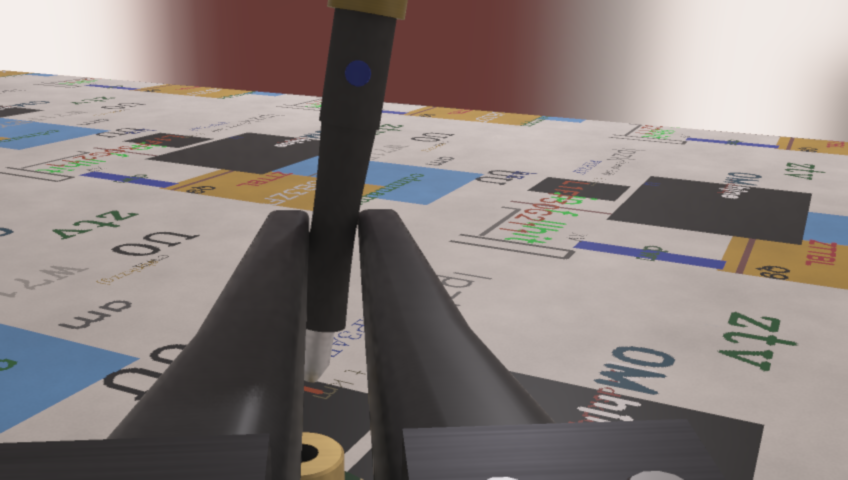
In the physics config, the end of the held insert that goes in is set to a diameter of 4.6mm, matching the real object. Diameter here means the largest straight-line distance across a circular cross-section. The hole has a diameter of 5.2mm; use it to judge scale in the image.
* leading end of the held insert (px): (310, 379)
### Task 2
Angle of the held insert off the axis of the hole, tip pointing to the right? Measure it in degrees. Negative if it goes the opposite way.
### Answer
-9
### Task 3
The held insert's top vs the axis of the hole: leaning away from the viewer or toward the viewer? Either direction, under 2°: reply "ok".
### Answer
away
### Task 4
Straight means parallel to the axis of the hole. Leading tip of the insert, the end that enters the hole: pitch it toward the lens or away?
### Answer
Away
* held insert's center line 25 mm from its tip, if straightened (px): (306, 207)
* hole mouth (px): (300, 453)
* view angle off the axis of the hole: 60°
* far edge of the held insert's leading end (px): (310, 376)
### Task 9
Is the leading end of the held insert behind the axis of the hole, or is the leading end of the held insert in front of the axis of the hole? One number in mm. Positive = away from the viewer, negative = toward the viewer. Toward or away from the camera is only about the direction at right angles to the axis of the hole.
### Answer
1.6
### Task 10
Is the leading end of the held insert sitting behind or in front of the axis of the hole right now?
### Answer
behind
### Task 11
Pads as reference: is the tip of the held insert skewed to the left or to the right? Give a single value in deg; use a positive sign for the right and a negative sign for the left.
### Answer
-9
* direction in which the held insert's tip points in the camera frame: [-0.17, 0.96, 0.21]
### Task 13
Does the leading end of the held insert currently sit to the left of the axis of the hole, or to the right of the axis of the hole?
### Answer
right
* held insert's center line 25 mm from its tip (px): (336, 206)
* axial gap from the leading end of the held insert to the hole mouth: 10.6 mm
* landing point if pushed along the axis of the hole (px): (312, 446)
